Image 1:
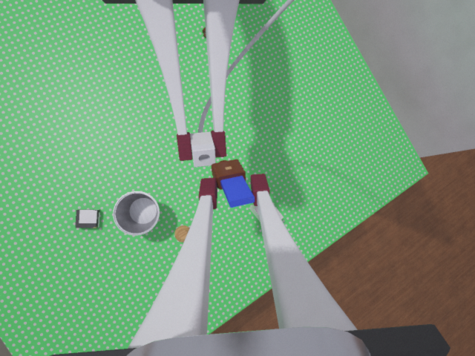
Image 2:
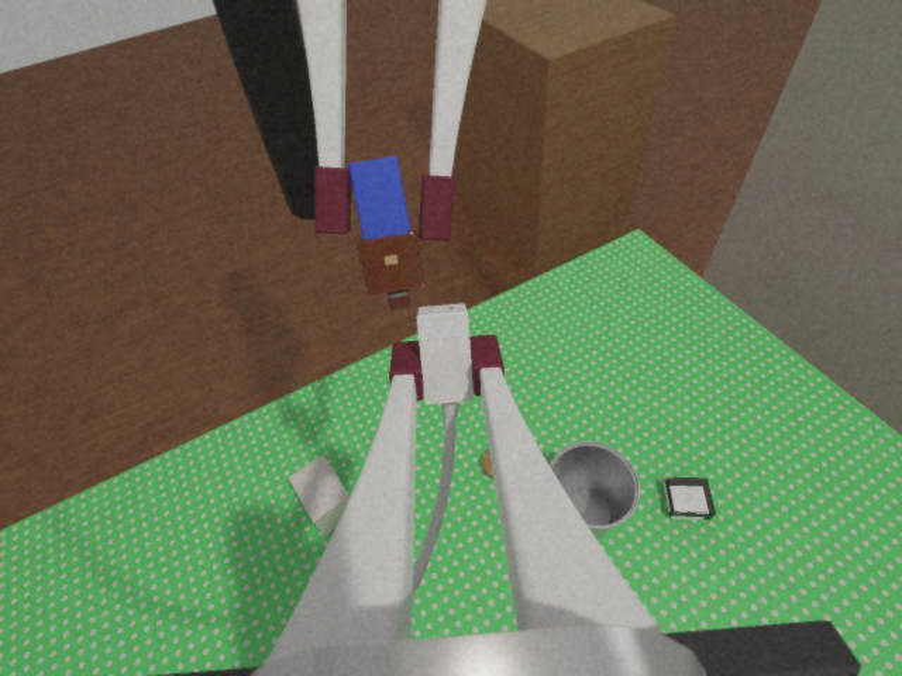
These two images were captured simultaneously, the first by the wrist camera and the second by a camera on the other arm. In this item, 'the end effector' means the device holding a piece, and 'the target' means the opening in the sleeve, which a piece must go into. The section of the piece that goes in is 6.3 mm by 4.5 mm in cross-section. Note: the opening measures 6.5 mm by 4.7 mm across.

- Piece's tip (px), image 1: (223, 163)
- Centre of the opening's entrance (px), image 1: (204, 158)
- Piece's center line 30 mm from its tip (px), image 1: (237, 192)
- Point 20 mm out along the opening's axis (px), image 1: (208, 177)
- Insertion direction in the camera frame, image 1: [-0.20, -0.54, 0.82]
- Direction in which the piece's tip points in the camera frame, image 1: [-0.28, -0.53, 0.80]
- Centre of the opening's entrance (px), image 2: (441, 309)
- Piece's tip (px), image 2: (401, 307)
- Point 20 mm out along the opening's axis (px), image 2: (434, 230)
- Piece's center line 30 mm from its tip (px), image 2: (378, 192)
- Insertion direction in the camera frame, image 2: [0.08, 0.96, 0.27]
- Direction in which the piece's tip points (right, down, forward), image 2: [0.16, 0.95, 0.27]
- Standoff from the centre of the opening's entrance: 0.04 cm
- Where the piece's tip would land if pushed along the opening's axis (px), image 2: (401, 309)
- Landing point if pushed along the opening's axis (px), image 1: (223, 163)
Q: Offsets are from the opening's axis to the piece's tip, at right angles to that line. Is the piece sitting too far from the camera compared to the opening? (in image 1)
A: Yes
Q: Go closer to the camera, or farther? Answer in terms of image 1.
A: Closer.
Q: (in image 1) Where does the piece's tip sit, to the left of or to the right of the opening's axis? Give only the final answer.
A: Right
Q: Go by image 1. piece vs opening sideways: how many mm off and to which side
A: 9.8 mm, right
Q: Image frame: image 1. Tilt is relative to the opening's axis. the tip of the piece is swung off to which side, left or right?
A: left
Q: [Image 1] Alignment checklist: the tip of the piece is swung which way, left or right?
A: left
